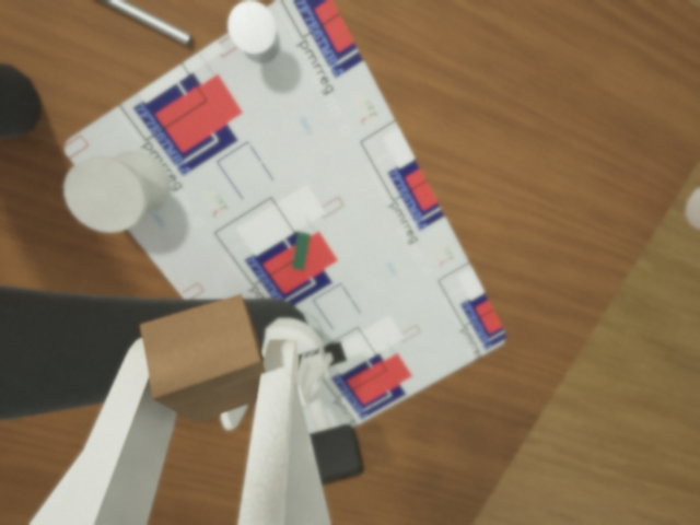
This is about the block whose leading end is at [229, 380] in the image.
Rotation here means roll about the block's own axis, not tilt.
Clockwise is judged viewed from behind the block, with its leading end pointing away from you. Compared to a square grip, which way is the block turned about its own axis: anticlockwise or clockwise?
anticlockwise
